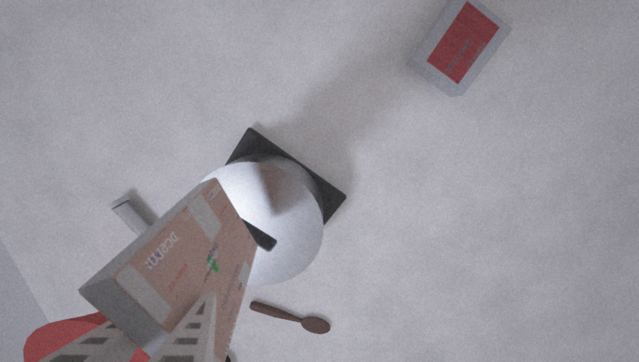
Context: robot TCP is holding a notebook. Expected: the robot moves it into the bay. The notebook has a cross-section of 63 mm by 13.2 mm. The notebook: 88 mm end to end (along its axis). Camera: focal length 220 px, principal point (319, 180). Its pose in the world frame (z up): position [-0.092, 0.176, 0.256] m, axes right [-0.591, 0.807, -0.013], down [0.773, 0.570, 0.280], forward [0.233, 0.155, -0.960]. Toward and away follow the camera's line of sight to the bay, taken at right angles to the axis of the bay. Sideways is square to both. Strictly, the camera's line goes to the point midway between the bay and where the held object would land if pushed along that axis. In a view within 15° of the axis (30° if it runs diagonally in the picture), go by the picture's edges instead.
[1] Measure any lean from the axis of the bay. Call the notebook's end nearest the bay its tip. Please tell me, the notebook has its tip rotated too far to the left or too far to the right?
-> Too far to the left.
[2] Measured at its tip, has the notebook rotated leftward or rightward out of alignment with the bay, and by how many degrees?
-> Leftward, 7°
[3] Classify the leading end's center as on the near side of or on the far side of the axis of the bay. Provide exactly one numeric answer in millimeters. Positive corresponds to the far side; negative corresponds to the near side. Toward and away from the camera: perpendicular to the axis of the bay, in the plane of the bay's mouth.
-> -23.0
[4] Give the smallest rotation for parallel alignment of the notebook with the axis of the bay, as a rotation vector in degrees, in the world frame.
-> [7, -1, 0]
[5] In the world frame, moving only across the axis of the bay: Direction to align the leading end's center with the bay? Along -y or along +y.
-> +y
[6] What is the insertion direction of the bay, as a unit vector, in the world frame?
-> [0.00, 0.00, -1.00]
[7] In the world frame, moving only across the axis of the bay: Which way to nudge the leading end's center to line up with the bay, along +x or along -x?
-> +x
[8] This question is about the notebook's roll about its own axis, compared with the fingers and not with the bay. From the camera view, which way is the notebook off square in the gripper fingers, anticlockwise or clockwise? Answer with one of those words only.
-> anticlockwise
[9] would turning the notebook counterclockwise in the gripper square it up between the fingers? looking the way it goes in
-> no
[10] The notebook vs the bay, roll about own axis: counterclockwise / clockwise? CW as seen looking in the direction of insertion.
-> clockwise
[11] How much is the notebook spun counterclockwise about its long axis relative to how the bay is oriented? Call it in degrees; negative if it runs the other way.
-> -33
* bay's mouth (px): (243, 228)
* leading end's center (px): (230, 217)
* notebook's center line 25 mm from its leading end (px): (218, 238)
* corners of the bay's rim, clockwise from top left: (216, 202), (277, 241), (269, 251), (208, 214)
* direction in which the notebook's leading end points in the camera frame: [-0.08, -0.36, 0.93]
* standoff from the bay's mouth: 32.3 mm
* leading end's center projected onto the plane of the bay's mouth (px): (245, 201)
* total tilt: 7 deg
